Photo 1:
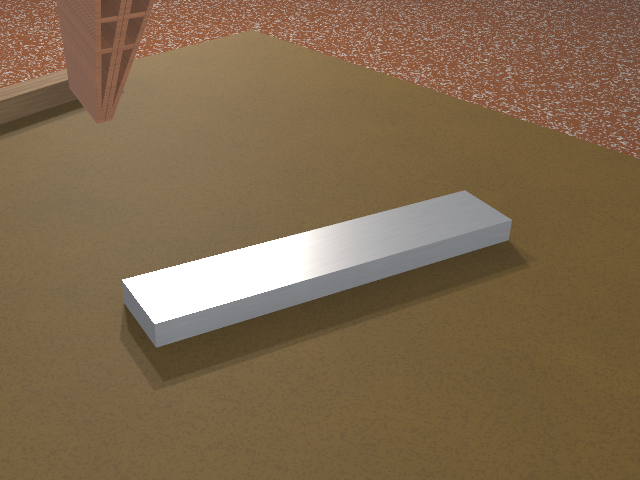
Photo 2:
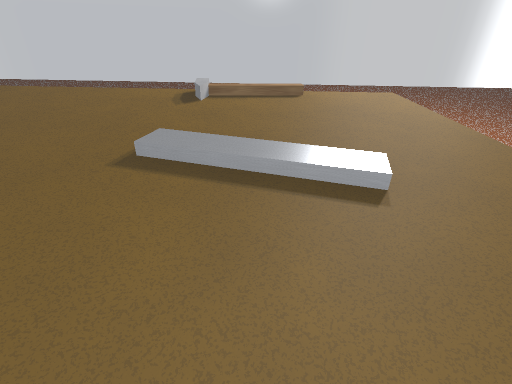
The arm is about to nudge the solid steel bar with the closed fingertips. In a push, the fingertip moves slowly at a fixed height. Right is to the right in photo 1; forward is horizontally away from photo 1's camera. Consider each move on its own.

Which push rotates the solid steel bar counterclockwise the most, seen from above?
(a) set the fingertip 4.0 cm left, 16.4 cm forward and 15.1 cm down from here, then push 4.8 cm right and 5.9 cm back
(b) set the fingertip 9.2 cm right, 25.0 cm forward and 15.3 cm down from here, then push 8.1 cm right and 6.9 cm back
(a)

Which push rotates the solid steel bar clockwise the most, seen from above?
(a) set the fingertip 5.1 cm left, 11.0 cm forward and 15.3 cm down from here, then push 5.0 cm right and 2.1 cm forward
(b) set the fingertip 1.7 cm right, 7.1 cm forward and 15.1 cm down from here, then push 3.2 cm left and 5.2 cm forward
(b)

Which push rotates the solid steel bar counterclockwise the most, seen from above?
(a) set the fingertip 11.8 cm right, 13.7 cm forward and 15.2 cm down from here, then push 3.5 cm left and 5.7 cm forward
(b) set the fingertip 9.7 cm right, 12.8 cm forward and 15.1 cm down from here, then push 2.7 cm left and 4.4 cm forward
(a)

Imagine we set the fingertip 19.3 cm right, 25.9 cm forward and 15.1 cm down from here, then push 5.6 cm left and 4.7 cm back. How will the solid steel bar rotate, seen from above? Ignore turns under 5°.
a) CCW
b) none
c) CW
b

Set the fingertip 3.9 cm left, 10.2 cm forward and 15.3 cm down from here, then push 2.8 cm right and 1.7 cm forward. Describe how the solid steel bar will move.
It slides along with almost no turn.

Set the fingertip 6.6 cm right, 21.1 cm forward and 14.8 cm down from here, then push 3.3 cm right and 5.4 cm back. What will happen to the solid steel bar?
It slides, and turns clockwise by about 25° (seen from above).

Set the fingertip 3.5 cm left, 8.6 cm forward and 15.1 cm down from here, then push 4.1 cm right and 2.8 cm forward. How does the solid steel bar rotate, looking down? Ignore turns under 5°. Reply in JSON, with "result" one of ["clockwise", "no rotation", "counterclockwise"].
{"result": "no rotation"}
